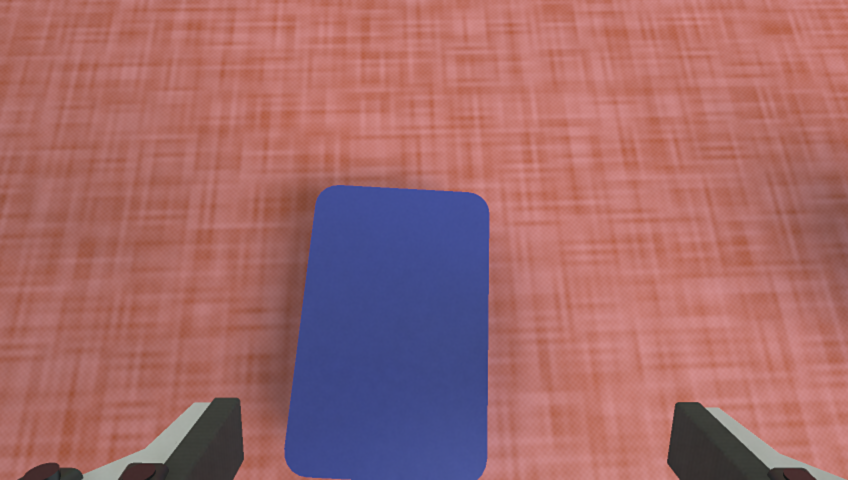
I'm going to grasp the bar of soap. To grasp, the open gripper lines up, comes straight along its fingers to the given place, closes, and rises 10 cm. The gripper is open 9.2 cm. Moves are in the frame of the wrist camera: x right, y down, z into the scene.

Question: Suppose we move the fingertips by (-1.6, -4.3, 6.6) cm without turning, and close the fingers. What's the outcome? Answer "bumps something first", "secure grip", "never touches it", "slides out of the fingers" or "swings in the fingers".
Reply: secure grip

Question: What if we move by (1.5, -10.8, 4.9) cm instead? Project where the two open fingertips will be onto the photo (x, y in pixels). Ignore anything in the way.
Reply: (350, 24) and (640, 31)

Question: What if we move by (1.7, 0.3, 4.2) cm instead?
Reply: (351, 385) and (655, 388)

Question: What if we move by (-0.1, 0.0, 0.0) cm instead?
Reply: (240, 429) and (667, 432)

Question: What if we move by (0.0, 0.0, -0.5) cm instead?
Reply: (233, 439) and (682, 442)

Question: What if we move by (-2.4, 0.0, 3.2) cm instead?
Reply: (200, 384) and (528, 387)

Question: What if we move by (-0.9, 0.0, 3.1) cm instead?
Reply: (251, 387) and (580, 390)
